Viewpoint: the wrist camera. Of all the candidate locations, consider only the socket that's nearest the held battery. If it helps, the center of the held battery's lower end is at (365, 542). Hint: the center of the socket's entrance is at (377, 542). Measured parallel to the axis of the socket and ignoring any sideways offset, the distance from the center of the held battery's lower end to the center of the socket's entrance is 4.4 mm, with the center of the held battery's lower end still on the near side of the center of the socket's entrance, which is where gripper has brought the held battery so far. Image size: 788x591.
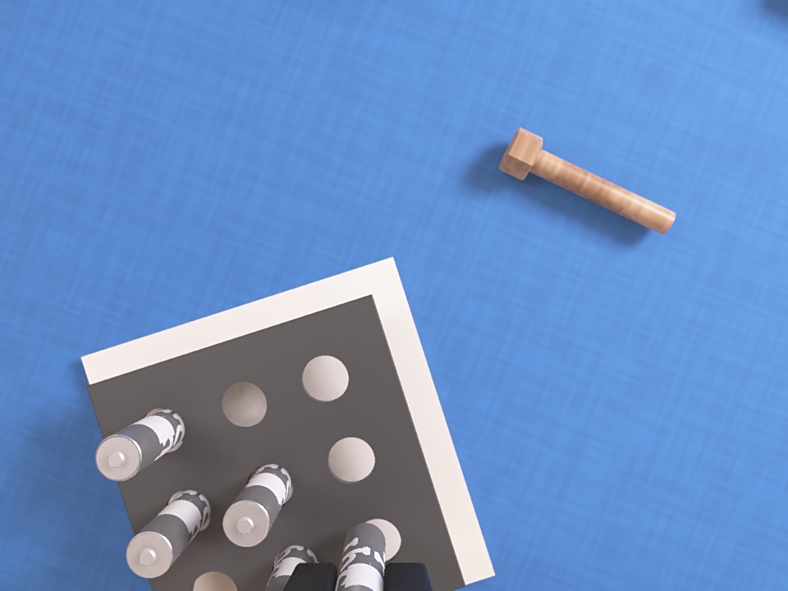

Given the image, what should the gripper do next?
Shift the held battery 3.2 mm right and 1.6 mm away from the camera. Then guide it straight in.

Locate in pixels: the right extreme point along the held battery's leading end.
(384, 544)

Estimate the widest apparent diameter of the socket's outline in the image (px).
47

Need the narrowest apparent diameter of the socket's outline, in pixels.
46

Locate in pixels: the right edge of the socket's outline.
(400, 544)

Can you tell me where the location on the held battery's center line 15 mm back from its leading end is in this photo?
(362, 569)

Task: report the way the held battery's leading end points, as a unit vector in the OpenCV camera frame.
[0.00, 0.00, 1.00]

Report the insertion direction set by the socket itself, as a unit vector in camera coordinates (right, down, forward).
[0.00, 0.00, 1.00]

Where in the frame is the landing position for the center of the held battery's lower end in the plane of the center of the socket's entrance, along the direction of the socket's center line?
(366, 535)
